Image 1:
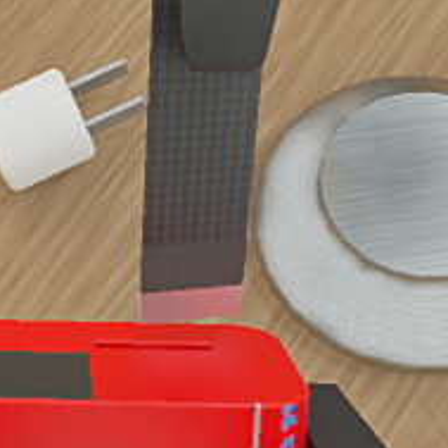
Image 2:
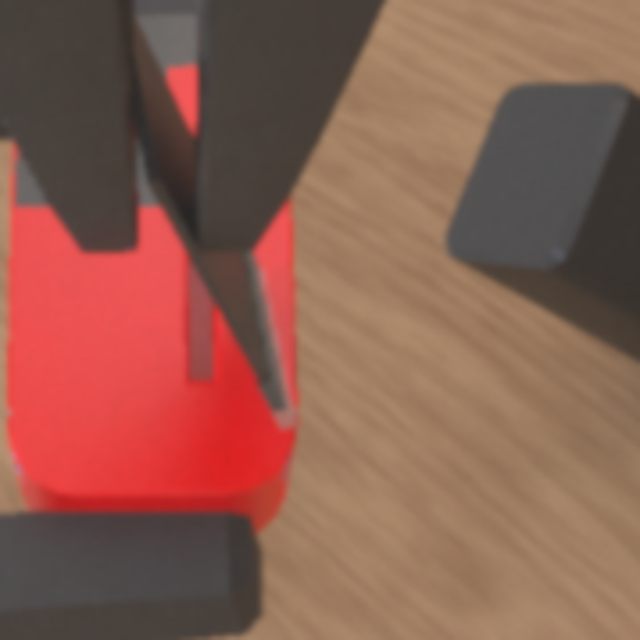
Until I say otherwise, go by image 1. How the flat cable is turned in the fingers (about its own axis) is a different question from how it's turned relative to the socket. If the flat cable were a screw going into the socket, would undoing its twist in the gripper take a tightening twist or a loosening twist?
It would take a tightening twist of 9.8 degrees.
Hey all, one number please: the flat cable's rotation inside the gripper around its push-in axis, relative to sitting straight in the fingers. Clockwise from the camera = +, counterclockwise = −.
-9.8°
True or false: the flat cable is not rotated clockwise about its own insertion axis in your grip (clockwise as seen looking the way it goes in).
True
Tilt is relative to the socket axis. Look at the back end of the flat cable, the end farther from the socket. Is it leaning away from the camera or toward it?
Toward it
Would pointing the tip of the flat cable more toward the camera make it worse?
No
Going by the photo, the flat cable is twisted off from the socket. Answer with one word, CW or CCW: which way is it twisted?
CCW
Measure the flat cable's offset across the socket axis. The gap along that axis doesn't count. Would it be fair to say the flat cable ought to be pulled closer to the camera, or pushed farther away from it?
pulled
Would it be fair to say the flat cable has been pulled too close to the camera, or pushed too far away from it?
pushed
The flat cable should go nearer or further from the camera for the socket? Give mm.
Nearer, 5.7 mm.
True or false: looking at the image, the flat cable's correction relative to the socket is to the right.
False
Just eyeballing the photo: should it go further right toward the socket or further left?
It should go further left.
